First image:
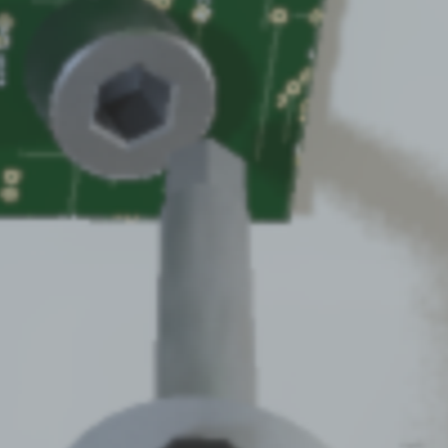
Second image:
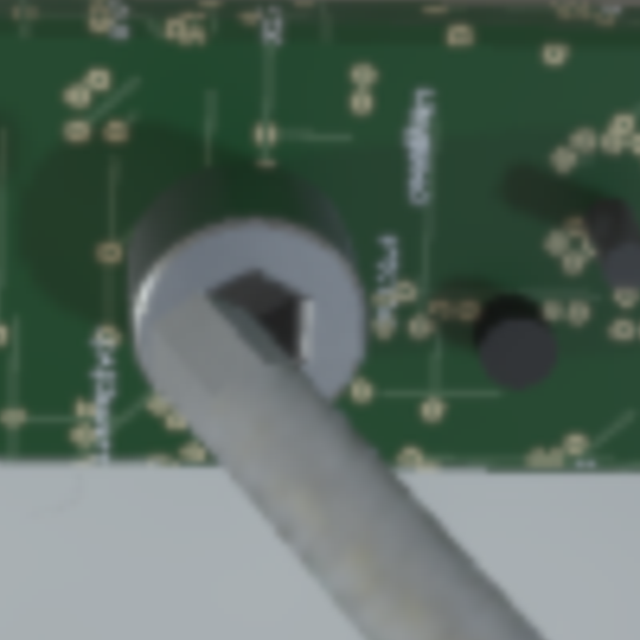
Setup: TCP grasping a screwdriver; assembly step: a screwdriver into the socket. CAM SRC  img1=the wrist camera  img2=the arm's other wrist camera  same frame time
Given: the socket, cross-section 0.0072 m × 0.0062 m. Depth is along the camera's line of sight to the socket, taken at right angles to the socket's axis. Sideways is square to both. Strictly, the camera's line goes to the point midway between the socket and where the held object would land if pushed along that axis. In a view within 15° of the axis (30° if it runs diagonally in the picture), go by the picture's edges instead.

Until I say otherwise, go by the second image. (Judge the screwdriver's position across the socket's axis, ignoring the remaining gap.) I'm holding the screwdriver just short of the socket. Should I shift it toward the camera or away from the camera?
I should shift it away from the camera.

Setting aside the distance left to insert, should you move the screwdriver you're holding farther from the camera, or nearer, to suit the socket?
Farther

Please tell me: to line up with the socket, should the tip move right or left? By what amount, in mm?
3 mm right

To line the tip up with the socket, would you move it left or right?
right

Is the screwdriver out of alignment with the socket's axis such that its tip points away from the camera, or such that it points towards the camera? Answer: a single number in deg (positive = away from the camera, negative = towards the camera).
-5

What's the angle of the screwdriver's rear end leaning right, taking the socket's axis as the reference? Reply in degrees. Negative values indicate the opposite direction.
18

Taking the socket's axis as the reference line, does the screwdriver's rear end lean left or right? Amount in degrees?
18 degrees right

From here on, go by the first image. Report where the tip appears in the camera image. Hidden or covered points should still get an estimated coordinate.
(204, 173)

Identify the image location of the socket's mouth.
(134, 106)

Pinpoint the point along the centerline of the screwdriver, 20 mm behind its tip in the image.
(204, 277)

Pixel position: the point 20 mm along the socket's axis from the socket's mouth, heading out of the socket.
(211, 213)

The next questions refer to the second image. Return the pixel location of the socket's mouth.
(251, 329)

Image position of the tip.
(194, 340)

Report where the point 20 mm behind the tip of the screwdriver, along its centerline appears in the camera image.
(337, 505)

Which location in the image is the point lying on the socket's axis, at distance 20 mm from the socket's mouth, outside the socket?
(280, 486)

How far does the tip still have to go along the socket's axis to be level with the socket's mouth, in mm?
7 mm

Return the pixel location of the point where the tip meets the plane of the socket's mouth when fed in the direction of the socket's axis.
(187, 287)

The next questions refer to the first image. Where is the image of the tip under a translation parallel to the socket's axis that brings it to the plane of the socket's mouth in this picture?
(176, 136)

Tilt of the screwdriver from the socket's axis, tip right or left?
right

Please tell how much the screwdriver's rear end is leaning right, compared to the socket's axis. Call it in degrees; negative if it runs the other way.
-13

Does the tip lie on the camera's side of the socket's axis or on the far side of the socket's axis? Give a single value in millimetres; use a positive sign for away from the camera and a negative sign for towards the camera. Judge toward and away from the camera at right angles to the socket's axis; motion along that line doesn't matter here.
5

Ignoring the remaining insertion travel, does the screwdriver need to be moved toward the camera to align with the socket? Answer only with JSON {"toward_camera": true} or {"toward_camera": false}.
{"toward_camera": true}
